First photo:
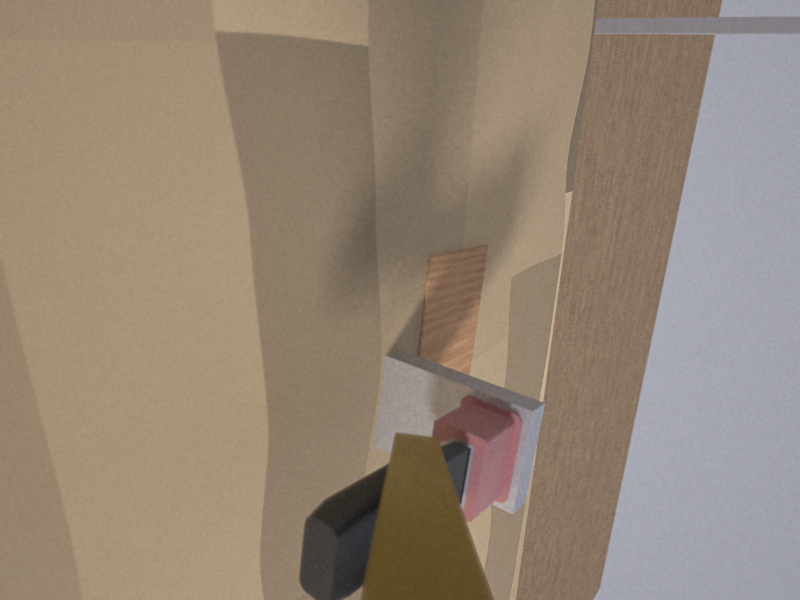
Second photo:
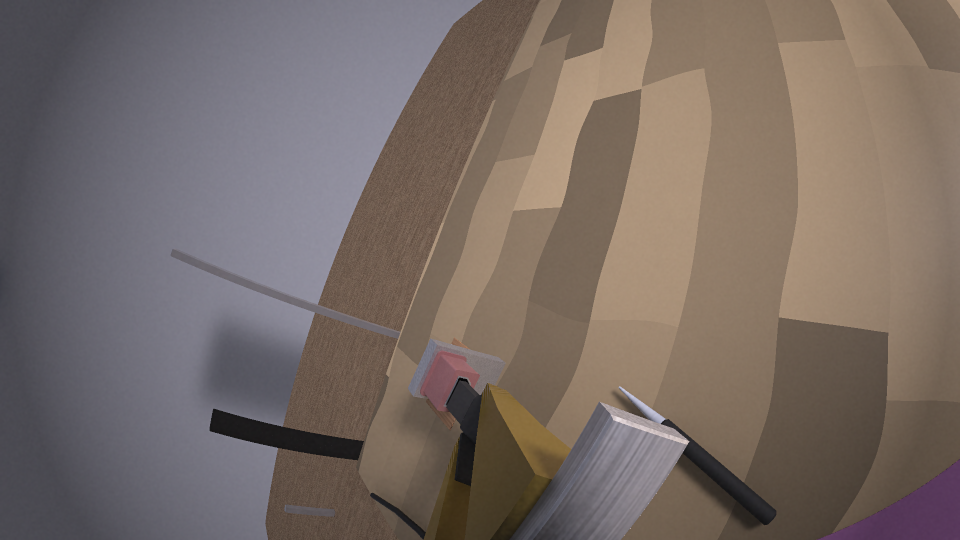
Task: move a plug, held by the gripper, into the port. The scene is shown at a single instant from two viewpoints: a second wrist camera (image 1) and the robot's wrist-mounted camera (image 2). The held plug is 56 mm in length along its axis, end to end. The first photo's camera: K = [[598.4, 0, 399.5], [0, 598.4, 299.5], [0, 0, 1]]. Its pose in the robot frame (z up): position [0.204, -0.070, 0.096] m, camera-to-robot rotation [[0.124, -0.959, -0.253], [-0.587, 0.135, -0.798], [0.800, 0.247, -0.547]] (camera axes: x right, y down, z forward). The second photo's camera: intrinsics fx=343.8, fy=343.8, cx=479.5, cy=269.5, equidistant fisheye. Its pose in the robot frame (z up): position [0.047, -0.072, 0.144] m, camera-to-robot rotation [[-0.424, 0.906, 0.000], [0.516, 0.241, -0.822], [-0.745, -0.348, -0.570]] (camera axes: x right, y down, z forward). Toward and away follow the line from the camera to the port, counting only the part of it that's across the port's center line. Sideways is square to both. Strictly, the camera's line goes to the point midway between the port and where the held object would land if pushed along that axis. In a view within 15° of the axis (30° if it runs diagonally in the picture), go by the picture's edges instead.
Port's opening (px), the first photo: x=453, y=470
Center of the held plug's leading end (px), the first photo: x=452, y=469
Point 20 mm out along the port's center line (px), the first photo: x=414, y=497
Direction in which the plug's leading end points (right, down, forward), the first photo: [0.59, -0.13, 0.80]
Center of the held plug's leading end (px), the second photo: x=458, y=394
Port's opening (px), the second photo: x=458, y=392
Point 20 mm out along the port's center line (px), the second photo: x=476, y=412
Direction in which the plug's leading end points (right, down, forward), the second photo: [-0.52, -0.25, 0.82]
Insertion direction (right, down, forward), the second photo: [-0.52, -0.24, 0.82]
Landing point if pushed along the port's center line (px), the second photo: x=457, y=393
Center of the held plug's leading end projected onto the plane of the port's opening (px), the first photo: x=454, y=468
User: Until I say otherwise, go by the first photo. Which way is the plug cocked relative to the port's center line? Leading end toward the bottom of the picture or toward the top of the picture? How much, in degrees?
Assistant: Down, 1°
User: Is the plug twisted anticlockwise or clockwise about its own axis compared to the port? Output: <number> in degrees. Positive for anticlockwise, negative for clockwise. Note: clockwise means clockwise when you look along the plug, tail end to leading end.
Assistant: 0
